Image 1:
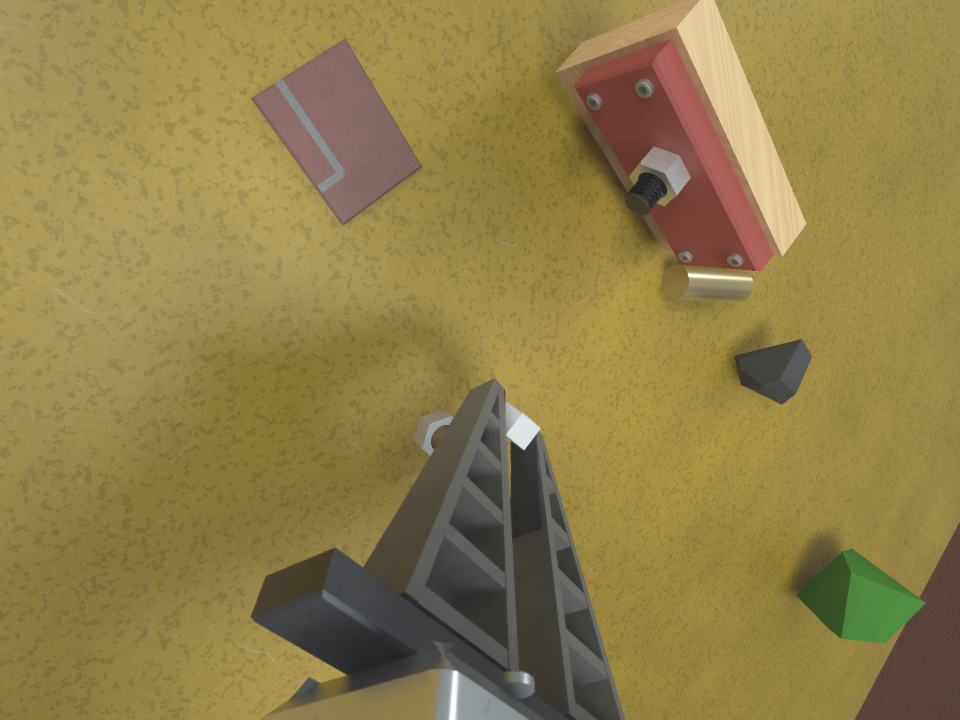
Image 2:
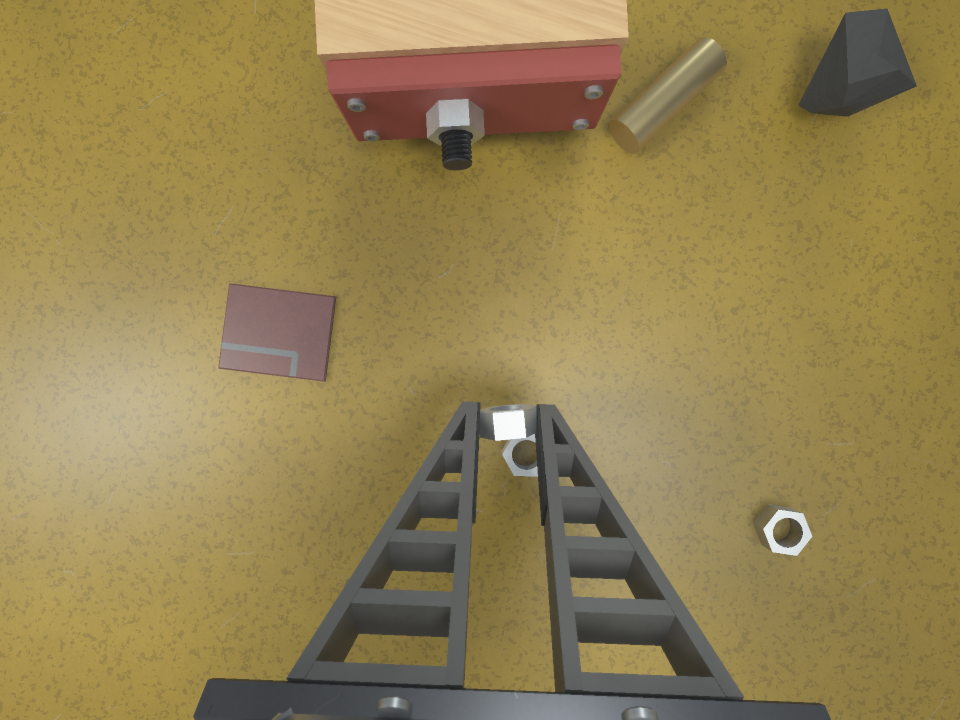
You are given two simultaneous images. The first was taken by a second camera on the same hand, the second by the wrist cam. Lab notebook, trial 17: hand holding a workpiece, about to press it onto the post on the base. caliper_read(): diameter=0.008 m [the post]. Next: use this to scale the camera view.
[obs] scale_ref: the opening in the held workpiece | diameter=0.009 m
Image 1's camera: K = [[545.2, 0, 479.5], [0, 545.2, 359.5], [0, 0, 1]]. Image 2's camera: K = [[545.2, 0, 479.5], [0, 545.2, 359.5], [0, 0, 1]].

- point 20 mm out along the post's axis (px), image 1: (591,260)
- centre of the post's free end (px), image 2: (457,165)
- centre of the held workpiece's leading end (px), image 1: (518,411)
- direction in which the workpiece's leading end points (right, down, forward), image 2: [-0.10, -0.99, -0.03]
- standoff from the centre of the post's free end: 0.0627 m
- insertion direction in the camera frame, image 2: [-0.05, -1.00, 0.01]
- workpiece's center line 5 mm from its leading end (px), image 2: (508,427)
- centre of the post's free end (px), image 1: (636,205)
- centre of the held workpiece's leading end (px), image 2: (506,407)
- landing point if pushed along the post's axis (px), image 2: (494,158)
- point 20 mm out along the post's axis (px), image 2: (461,242)
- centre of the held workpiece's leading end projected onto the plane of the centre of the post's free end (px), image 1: (661,231)
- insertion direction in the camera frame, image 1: [0.63, -0.76, 0.16]

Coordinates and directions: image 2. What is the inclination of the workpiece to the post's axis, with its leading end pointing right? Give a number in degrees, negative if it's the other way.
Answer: -3

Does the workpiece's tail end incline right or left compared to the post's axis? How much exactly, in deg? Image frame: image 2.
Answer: 3 degrees right
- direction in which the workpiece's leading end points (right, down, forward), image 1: [0.62, -0.78, 0.11]

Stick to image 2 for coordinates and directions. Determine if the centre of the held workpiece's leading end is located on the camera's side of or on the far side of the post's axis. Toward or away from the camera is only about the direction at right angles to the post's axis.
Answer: camera's side

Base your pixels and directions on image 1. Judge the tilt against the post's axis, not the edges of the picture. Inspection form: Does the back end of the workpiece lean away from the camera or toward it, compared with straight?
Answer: The back end leans 3° away from the camera.

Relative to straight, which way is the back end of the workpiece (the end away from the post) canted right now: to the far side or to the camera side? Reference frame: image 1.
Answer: Far side
